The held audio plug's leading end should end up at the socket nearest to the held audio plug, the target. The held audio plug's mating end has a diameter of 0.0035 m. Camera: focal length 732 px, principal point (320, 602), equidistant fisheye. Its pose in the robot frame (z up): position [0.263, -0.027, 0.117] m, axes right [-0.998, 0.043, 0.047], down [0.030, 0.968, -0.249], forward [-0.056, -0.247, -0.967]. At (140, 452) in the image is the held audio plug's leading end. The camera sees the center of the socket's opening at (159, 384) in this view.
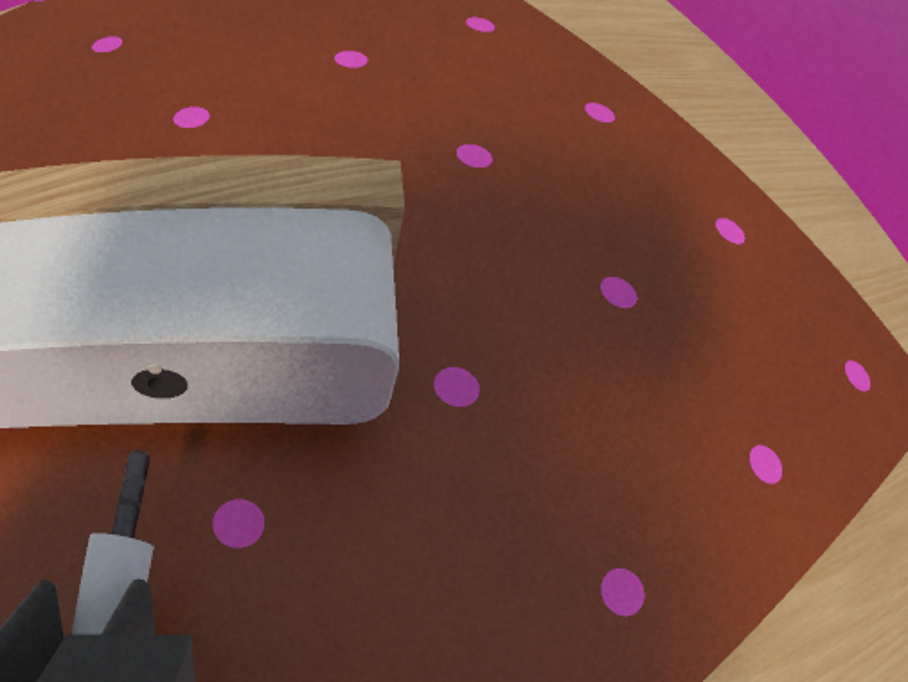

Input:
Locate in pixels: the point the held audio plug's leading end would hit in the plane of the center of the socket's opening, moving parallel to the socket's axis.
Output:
(147, 389)
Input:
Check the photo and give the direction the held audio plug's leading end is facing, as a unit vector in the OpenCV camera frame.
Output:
[0.15, -0.98, 0.12]
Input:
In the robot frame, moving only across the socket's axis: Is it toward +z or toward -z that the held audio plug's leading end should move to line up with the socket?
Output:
+z
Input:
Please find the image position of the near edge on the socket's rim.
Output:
(160, 377)
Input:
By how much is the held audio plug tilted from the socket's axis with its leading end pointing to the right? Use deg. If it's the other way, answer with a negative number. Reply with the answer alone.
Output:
6
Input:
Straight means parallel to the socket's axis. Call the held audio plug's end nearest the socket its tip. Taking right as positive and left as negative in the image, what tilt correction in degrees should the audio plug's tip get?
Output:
-6°
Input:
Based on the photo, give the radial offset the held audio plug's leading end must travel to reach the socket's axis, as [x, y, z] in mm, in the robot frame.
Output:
[-2.3, 0.1, 1.6]
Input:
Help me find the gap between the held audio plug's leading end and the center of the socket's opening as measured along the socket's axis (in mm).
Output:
11.3 mm
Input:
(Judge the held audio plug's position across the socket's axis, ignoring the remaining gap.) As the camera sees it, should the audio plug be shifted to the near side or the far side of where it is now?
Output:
the near side
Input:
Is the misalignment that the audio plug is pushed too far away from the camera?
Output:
Yes
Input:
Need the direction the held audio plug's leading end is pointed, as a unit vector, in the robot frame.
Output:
[-0.19, -0.97, 0.14]
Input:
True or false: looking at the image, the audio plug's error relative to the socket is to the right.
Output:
False
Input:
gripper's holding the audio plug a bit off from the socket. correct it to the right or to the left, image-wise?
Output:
to the right
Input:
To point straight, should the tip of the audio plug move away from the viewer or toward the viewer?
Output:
away
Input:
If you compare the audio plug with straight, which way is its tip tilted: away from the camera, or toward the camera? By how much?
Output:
Toward the camera, 9 degrees
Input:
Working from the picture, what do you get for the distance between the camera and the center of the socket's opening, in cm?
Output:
11.7 cm
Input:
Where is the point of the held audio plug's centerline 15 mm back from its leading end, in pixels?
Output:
(120, 548)
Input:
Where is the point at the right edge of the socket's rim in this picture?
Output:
(172, 385)
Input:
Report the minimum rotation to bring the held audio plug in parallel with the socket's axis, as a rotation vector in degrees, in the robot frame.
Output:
[8, 0, 8]
